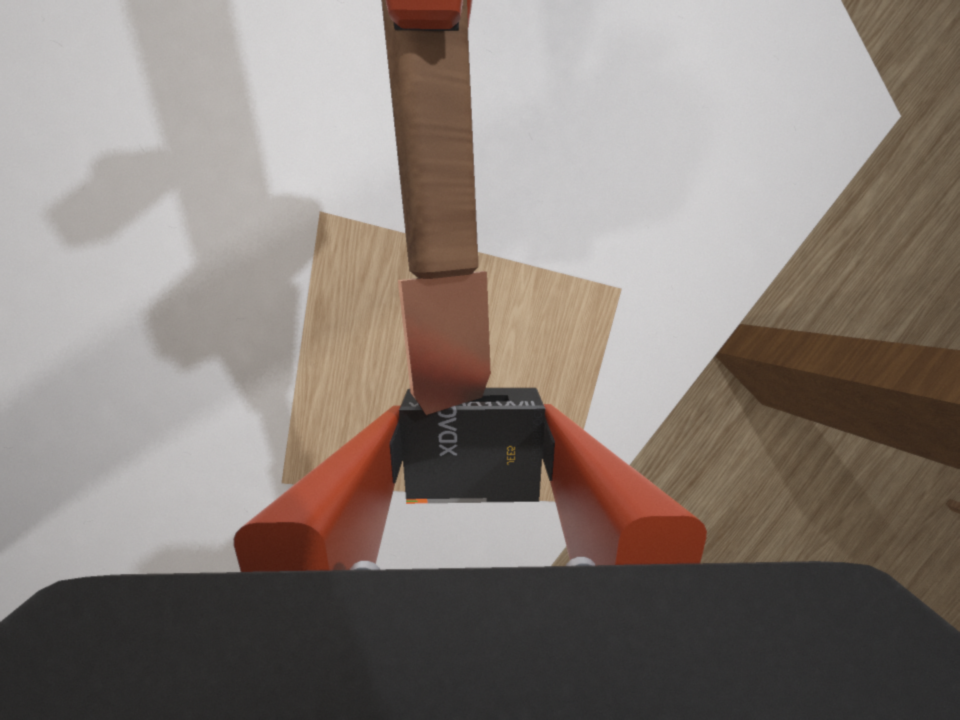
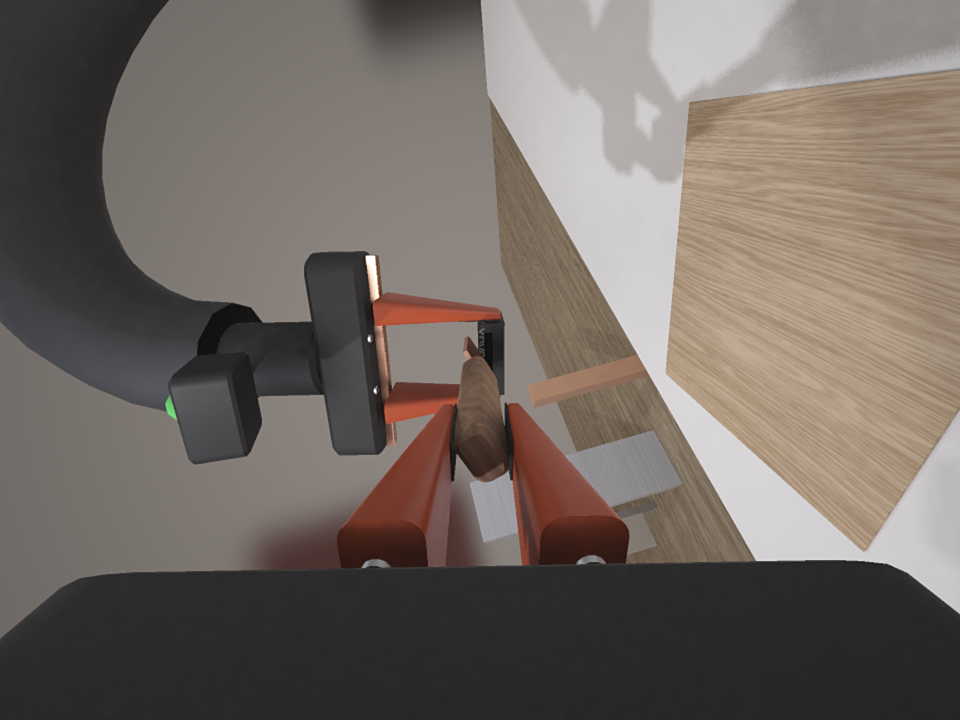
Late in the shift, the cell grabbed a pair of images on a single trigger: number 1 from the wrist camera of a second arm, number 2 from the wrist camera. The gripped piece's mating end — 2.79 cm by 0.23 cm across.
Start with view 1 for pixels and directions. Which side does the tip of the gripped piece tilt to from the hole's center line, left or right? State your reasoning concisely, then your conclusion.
Tip at x=454, y=405
50 mm back along its center line: x=442, y=245
If it were straight, that would be at x=450, y=245
The difference has a component of 7.9 px left
At about 3.54 px/mm, that's 7.9 / 3.54 = 2.2 mm
Its tail end leans asin(2.2 / 50) = 3° that way, so its tip points right
Final answer: right
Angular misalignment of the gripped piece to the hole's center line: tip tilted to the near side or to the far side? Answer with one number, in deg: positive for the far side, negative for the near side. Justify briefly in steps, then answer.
If it were straight, the gripped piece would be seen about 64° from end-on
It's seen about 64° from end-on
Its tail end leans 64 - 64 = 0°
Final answer: 0
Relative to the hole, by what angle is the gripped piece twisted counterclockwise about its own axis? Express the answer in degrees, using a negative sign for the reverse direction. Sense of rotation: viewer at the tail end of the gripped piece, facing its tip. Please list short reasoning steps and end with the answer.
Across its tip, its midline runs from x=425, y=414 to x=481, y=396
Matched to the hole, that would run from x=422, y=406 to x=486, y=403
So it's rolled about 31° counterclockwise
Final answer: 31
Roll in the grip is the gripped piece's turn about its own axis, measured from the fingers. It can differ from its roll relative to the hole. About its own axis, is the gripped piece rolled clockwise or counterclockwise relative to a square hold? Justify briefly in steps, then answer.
Across its tip, its midline runs from x=425, y=414 to x=481, y=396
Square in the fingers, that would run from x=422, y=406 to x=486, y=403
So it's rolled about 31° counterclockwise
Final answer: counterclockwise
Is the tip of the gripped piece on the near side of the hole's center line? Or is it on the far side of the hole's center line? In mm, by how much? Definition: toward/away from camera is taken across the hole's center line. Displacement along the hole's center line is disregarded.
near side, 5.9 mm
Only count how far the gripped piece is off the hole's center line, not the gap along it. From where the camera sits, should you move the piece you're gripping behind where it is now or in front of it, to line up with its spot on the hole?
Behind
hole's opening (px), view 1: x=463, y=398
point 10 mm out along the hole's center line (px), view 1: x=463, y=371
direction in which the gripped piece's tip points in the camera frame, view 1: [0.04, 0.95, 0.32]
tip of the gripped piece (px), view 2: x=478, y=352
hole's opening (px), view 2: x=488, y=356
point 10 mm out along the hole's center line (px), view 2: x=489, y=361
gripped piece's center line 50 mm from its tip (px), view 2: x=479, y=378
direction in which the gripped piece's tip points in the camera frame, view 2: [-0.01, -0.28, 0.96]
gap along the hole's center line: 0.5 mm
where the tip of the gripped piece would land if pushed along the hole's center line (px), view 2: x=478, y=352
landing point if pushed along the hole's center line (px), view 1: x=454, y=406
